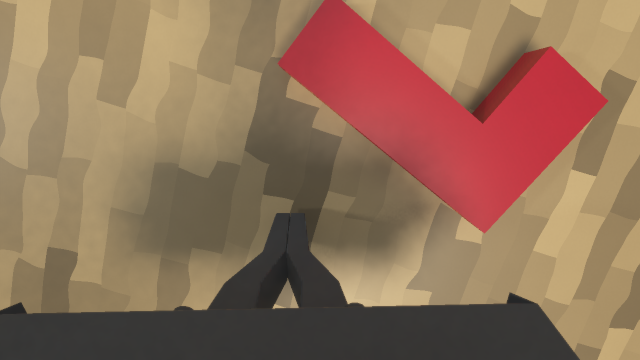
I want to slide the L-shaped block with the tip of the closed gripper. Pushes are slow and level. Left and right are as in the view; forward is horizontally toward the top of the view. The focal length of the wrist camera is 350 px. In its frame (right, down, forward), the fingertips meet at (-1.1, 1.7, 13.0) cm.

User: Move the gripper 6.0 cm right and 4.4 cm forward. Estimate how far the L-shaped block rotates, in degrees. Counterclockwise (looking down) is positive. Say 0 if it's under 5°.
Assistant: 0

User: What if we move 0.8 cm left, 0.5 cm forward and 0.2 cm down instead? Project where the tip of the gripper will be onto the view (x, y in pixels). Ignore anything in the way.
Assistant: (269, 212)
